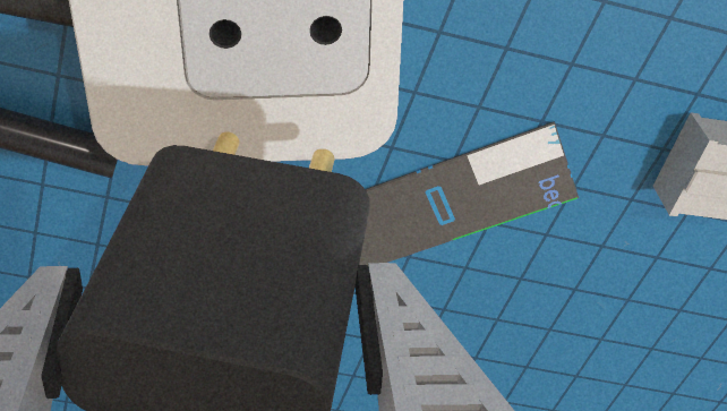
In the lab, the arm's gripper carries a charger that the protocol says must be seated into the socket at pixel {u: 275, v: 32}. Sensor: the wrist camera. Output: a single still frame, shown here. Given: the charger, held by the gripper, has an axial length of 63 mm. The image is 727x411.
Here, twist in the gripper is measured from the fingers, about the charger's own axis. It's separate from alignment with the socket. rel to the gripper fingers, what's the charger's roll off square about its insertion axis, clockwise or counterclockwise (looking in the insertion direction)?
clockwise

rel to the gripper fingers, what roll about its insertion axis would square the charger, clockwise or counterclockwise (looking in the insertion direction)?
counterclockwise

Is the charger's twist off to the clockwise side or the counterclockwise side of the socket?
clockwise

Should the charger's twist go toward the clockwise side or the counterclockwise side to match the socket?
counterclockwise

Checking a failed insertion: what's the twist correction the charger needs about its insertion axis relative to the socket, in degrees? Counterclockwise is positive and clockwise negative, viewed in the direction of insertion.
6°

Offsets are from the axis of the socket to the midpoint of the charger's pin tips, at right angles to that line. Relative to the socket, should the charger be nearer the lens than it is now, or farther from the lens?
Nearer

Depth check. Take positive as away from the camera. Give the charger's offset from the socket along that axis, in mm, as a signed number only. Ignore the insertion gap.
+21.4

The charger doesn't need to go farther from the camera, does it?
No, it doesn't.

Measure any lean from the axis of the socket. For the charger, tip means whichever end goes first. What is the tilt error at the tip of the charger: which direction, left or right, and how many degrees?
Right, 12°

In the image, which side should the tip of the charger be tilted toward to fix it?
Left
